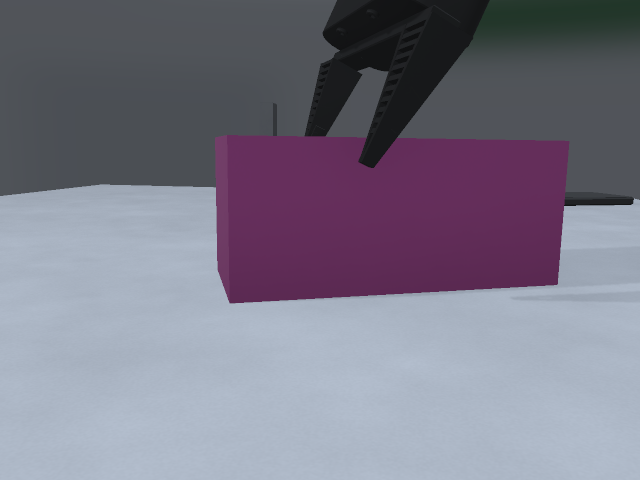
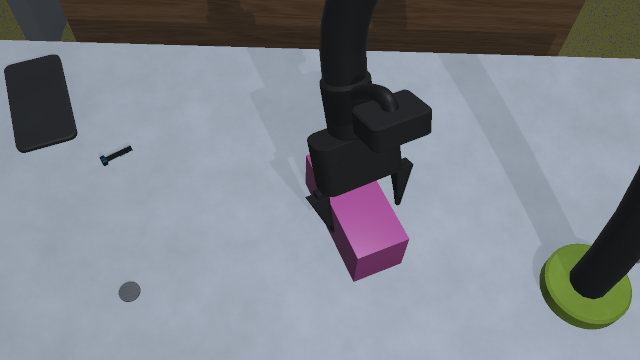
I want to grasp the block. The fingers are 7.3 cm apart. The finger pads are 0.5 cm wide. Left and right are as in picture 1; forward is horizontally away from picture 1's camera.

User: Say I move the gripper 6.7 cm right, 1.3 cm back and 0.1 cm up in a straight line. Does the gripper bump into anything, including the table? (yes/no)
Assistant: yes
